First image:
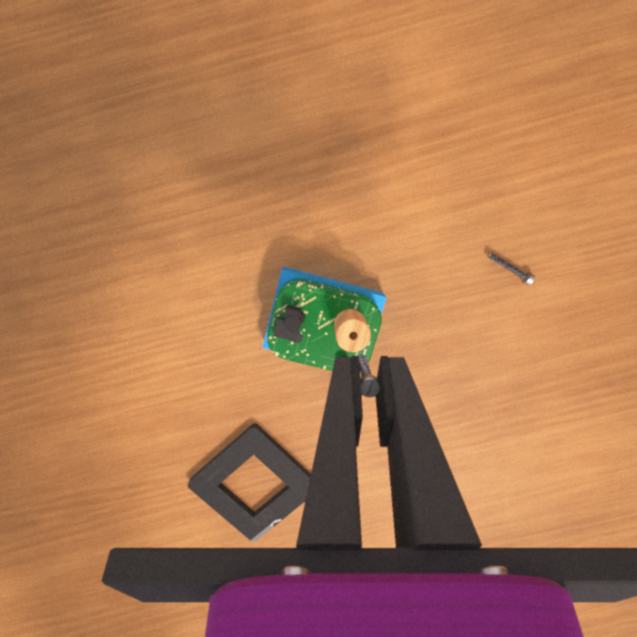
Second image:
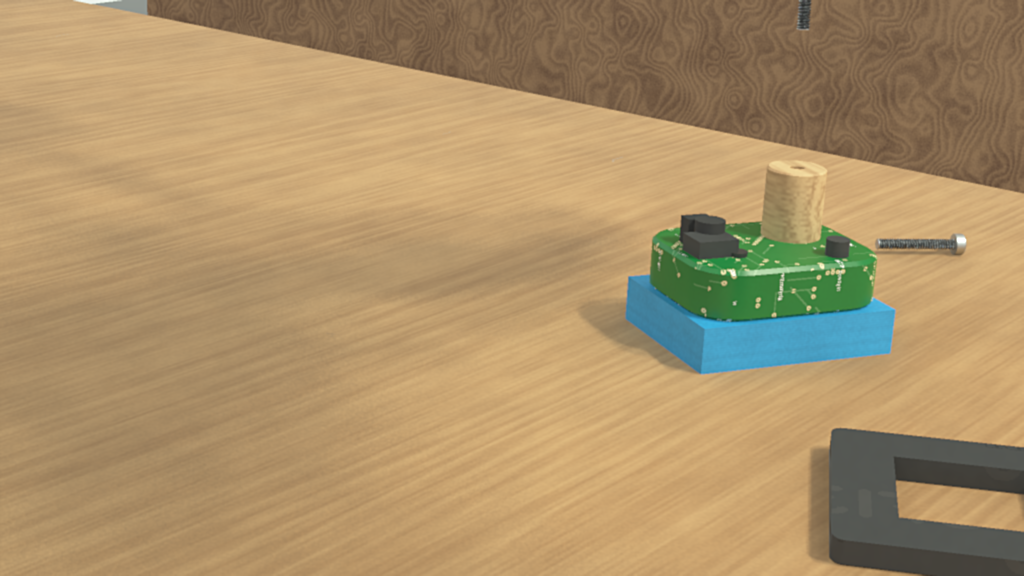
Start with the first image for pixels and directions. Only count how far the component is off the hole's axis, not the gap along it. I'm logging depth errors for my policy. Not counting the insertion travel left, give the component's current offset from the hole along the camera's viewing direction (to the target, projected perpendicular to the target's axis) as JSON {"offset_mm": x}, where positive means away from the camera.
{"offset_mm": -2}

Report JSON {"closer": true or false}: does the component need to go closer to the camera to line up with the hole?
{"closer": false}

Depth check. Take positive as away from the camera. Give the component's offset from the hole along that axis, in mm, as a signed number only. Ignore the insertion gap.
-2
